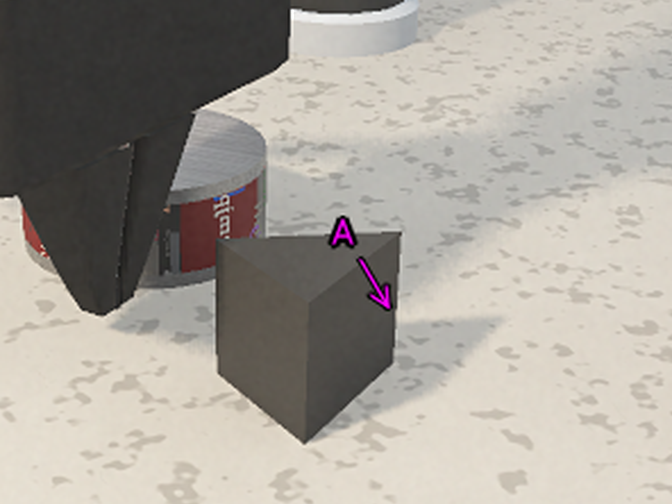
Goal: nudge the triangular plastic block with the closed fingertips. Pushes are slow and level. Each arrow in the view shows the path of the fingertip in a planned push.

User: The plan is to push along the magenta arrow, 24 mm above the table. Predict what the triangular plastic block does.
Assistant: It slides, and turns clockwise by about 45° (seen from above).

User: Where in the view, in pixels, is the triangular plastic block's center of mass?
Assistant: (307, 325)

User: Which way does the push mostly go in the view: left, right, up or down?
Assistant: down

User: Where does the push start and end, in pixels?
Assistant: From (360, 259) to (387, 306)
